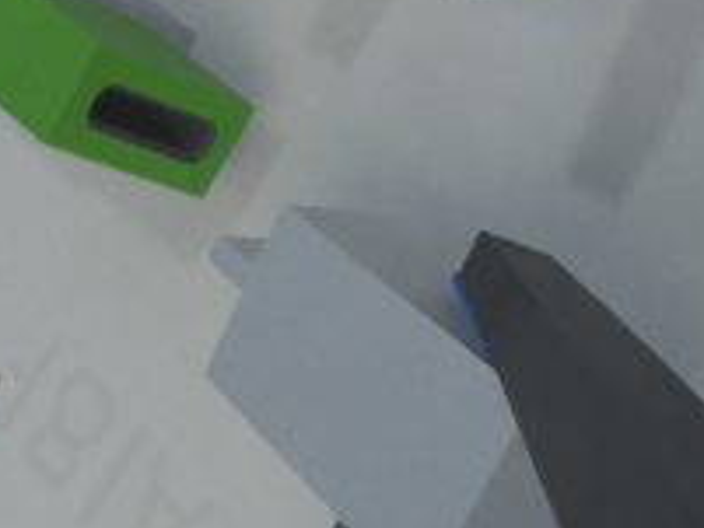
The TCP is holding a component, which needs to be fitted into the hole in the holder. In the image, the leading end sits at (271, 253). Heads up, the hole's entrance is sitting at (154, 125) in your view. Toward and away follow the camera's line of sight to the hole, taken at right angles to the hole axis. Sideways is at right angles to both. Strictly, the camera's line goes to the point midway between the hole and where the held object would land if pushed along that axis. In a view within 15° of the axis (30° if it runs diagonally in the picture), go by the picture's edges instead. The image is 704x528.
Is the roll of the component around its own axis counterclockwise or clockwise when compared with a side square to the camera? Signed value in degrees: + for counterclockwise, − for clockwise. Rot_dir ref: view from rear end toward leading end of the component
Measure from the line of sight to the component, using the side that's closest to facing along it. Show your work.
Across its leading end, its midline runs from (265, 266) to (277, 239)
Square to the camera, that would run from (261, 265) to (281, 241)
So it's rolled about 24° counterclockwise
=> 24
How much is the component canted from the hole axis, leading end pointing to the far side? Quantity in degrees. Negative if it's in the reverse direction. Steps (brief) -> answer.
Leading end at (271, 253)
30 mm back along its center line: (455, 410)
If it were straight, that would be at (459, 408)
The difference has a component of 2.2 px to the near side
At about 5.16 px/mm, that's 2.2 / 5.16 = 0.4 mm
Its rear end leans asin(0.4 / 30) = 1° that way, so its leading end points to the far side
=> 1
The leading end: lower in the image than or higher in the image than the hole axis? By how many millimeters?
Lower, 2.7 mm
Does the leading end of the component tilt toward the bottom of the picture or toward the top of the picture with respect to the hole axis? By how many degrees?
Up, 1 degree
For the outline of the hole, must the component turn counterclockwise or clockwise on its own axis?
Clockwise
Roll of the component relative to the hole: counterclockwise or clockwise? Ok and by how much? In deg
Counterclockwise, 10 degrees
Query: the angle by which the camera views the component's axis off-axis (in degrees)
52 degrees
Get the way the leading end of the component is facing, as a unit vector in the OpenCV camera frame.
[-0.59, -0.57, 0.57]
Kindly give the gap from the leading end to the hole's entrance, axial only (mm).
24.3 mm
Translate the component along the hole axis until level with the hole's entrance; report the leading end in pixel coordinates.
(139, 144)
